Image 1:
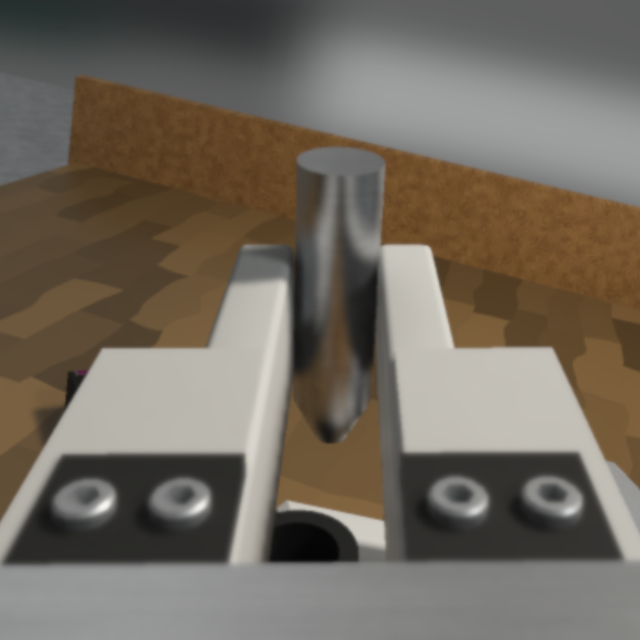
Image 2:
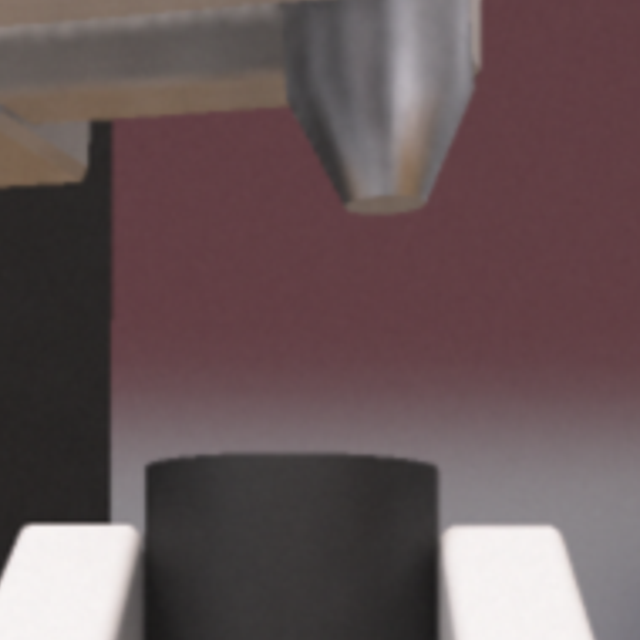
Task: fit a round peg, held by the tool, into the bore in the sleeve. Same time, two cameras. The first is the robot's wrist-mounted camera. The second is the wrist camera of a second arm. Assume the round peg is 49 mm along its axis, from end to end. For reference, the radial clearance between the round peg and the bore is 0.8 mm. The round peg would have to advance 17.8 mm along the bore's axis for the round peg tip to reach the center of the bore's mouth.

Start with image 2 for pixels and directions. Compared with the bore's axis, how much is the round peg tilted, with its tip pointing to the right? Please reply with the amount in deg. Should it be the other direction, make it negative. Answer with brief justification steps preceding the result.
Tip at [385, 204]
10 mm back along its center line: [378, 65]
If it were straight, that would be at [385, 66]
The difference has a component of 6.6 px to the left
At about 14.17 px/mm, that's 6.6 / 14.17 = 0.5 mm
Its tail end leans asin(0.5 / 10) = 3° that way, so its tip points to the right
So: +3

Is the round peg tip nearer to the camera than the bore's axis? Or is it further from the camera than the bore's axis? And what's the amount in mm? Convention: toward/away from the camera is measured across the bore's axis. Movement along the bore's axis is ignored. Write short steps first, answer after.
Image 2: tip at [385, 204], bore at [291, 468]
Image 1: tip at [330, 432], bore at [295, 553]
Let g be the gap along the axis, d the offset away from image 2's camera, and s the offset to the right in image 2
s ≈ 6.6 mm
In image 2 it looks 18.5 mm out along the axis: 0.99 g - 0.1 d = 18.5
In image 1 it looks 6.2 mm across the axis (right is positive): -0.98 d - 0.21 s = 6.2
Solving: g = 17.9 mm, d = -7.7 mm
So: 7.7 mm nearer

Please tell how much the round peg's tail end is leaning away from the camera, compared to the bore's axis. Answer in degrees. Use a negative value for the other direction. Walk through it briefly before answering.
Tip at [385, 204]
10 mm back along its center line: [378, 65]
If it were straight, that would be at [385, 66]
The difference has a component of 0.6 px nearer to the camera
At about 4.49 px/mm, that's 0.6 / 4.49 = 0.1 mm
Its tail end leans asin(0.1 / 10) = 1° that way, so its tip points further from the camera
So: -1

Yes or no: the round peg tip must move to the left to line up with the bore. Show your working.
Tip at [385, 204], bore at [291, 468]
Gap along the axis ≈ 17.8 mm
Pushed straight in, it lands at [384, 457]
Its miss has a component of 93.0 px to the right
Scale that way ≈ 14.1 px/mm
Offset = 93.0 / 14.1 = 6.6 mm
So: Yes
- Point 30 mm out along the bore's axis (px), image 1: [293, 398]
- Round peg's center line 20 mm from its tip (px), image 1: [334, 331]
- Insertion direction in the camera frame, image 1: [-0.02, 0.95, 0.33]
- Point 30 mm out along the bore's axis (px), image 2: [294, 70]
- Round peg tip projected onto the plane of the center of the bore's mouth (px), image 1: [330, 518]

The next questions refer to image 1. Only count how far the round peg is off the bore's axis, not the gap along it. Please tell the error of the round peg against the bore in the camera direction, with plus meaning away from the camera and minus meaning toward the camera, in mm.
+8.3 mm

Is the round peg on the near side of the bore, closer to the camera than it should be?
No
